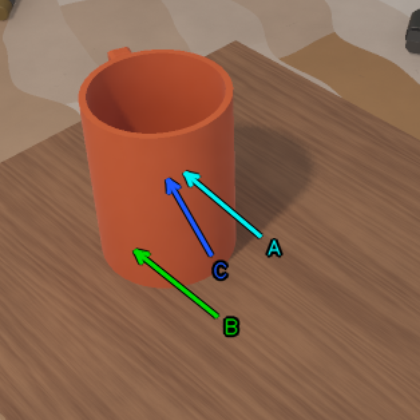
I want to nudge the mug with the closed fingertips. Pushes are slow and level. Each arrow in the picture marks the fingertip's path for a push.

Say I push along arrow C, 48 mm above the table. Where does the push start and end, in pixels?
From [210, 254] to [168, 180]

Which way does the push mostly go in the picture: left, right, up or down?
up

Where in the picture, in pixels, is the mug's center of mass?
[159, 171]

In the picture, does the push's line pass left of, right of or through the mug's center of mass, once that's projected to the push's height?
Through it

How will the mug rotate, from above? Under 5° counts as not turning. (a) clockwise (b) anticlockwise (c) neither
c
